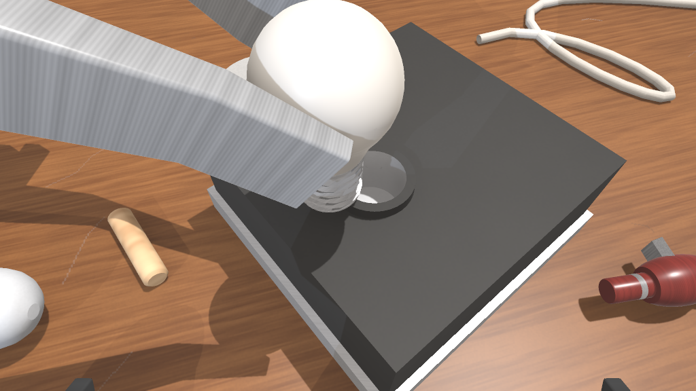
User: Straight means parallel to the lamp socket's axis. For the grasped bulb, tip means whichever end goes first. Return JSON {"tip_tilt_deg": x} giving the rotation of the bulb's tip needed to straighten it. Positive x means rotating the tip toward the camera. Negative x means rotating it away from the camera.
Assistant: {"tip_tilt_deg": 4}
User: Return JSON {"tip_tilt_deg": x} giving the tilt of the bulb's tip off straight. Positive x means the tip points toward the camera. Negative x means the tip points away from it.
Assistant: {"tip_tilt_deg": -4}
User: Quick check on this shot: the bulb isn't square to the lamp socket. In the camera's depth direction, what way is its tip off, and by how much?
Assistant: Away from the camera, 4°
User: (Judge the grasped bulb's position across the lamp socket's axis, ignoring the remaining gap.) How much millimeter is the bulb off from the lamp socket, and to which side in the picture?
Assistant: 11.5 mm to the left
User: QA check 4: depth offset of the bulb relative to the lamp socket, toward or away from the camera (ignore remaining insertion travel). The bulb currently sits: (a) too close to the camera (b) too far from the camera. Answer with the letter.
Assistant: a
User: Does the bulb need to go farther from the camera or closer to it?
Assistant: Farther from the camera, by 5.3 mm.
